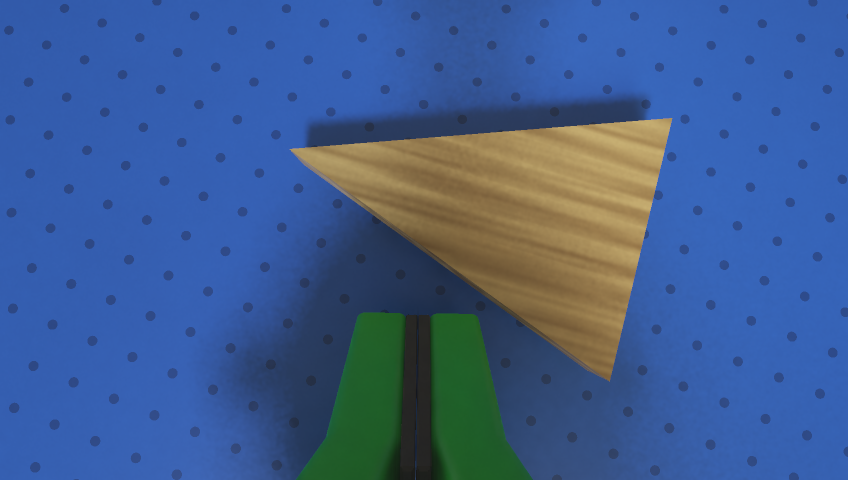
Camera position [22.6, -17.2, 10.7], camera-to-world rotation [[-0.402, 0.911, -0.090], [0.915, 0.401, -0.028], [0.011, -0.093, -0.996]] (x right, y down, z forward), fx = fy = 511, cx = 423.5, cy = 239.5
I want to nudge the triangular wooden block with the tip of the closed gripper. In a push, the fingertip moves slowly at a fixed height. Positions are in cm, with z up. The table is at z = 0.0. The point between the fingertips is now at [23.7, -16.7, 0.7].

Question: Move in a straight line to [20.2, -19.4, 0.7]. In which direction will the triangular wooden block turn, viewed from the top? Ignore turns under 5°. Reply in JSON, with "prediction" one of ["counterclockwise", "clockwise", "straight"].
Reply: {"prediction": "clockwise"}

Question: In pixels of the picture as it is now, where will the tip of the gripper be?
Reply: [363, 132]

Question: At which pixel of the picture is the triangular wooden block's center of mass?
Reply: [517, 218]

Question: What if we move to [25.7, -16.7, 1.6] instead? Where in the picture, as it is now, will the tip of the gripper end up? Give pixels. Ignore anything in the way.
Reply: [369, 468]

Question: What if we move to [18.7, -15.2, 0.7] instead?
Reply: [585, 151]

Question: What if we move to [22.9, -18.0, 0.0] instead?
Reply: [375, 287]

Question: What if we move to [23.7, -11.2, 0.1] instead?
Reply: [668, 460]
